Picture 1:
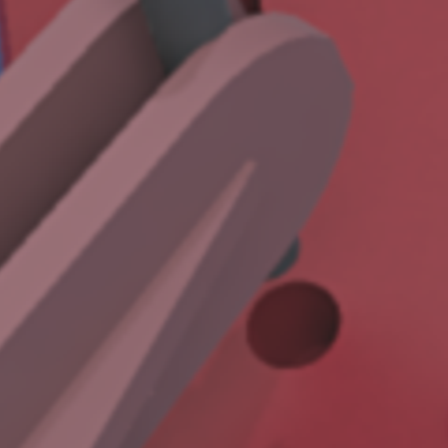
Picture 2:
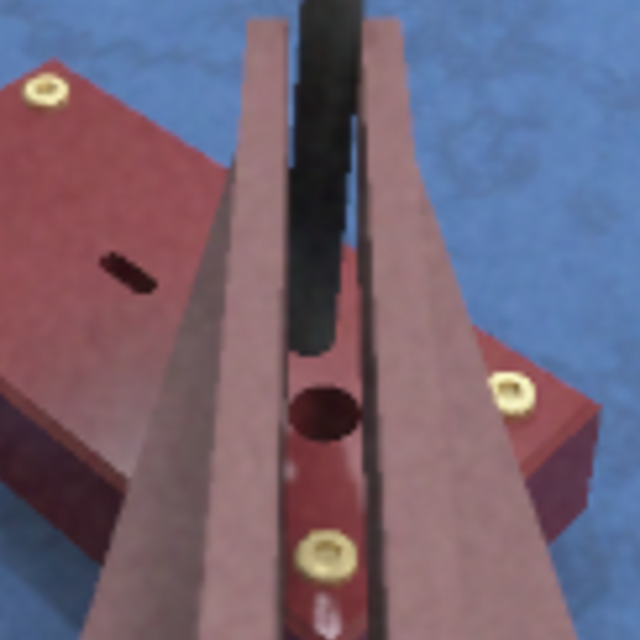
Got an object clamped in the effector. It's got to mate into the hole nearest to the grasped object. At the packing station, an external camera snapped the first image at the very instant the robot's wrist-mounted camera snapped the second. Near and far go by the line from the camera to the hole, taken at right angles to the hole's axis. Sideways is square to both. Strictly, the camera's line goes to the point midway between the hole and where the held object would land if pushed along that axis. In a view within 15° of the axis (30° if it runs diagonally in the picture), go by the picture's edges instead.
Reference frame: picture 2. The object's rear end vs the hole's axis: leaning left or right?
Right

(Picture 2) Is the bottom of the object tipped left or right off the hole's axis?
Left

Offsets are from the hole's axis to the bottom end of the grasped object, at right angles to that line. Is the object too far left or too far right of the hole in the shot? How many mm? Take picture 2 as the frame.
Left, 1 mm

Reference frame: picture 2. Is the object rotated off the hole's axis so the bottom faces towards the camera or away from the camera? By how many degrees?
4.0° towards

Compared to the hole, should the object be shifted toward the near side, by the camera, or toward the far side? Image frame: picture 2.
Toward the near side, 1 mm.

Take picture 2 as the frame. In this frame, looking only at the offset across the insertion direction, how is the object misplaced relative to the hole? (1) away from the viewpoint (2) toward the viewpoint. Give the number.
1
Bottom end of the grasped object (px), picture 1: [264, 248]
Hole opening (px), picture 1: [293, 324]
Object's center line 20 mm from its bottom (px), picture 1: [214, 96]
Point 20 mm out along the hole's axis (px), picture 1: [216, 190]
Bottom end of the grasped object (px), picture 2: [307, 337]
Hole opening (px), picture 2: [324, 413]
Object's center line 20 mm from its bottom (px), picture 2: [323, 130]
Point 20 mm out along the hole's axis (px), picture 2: [325, 230]
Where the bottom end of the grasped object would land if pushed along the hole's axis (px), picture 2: [307, 399]
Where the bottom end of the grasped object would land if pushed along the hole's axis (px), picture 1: [290, 296]
